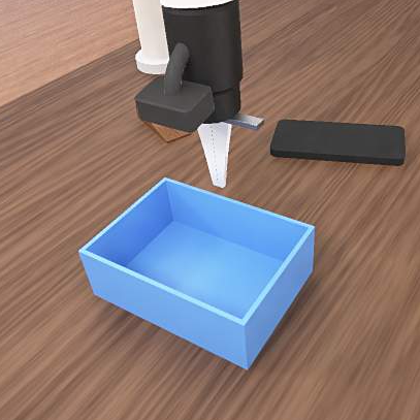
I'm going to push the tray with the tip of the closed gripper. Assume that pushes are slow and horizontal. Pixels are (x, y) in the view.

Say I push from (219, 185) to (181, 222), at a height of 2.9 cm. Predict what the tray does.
It slides, and turns counterclockwise by about 10° (seen from above).
